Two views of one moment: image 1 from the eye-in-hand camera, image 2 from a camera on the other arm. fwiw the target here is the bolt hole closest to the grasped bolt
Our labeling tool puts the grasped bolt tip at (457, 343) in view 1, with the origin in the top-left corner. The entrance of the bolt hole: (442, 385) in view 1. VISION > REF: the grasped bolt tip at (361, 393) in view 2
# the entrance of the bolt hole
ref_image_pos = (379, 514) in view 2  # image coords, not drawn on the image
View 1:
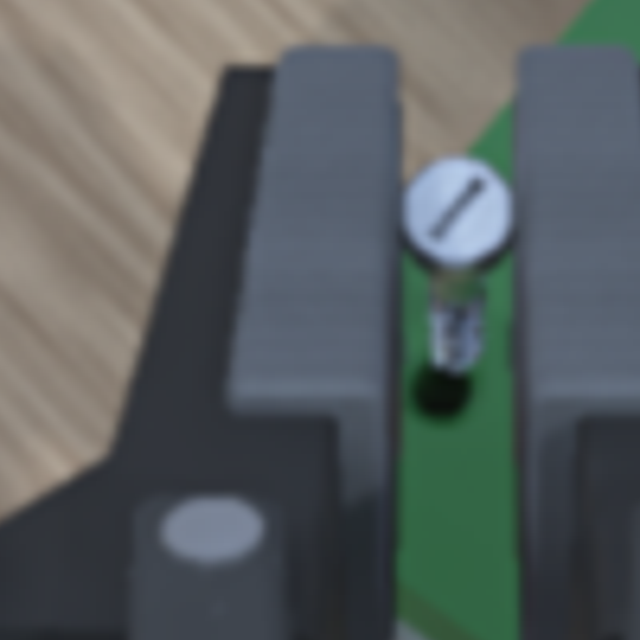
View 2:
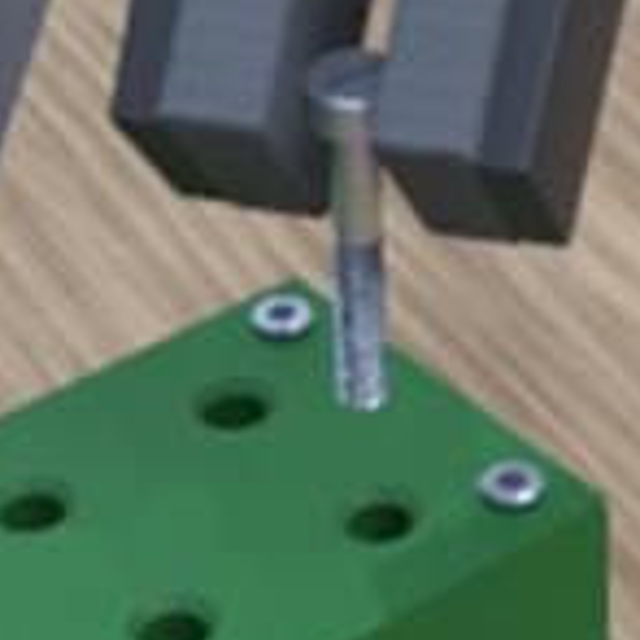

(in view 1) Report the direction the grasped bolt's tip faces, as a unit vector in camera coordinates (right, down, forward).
[0.00, 0.30, 0.95]

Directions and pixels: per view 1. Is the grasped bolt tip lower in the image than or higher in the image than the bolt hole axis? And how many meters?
higher, 0.0004 m

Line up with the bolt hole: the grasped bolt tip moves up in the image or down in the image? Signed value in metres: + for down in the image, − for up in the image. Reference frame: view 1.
0.0004

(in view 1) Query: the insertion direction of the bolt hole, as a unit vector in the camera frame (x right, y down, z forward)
[-0.03, 0.27, 0.96]

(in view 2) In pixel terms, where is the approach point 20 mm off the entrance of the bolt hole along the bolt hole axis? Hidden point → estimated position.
(369, 306)

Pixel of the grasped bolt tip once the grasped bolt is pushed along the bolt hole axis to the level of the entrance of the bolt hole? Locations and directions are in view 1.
(452, 381)

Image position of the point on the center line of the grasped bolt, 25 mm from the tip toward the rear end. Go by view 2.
(355, 127)

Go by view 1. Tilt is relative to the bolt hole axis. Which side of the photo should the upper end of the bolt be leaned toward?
The right.

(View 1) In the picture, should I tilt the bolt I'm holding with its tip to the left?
Yes

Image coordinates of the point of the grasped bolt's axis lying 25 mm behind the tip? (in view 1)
(457, 234)

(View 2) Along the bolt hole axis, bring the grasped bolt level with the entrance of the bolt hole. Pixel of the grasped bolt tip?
(367, 516)
